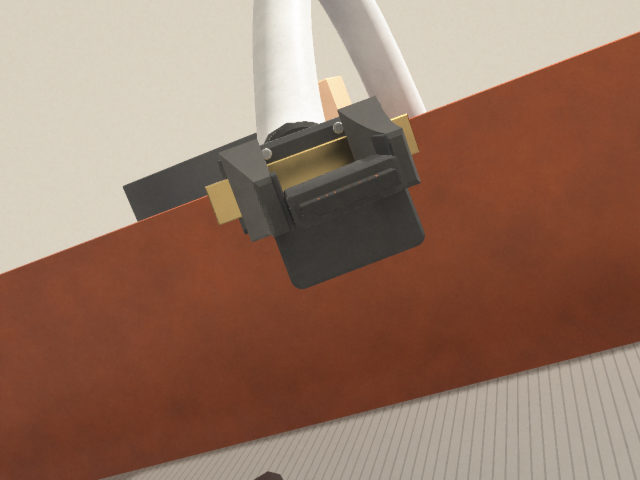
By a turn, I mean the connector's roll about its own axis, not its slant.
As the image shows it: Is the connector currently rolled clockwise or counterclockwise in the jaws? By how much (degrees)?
Counterclockwise, 2 degrees

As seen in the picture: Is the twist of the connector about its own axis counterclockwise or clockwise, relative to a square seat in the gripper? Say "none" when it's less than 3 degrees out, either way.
none

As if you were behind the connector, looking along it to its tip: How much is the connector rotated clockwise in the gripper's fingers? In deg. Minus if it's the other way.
+2
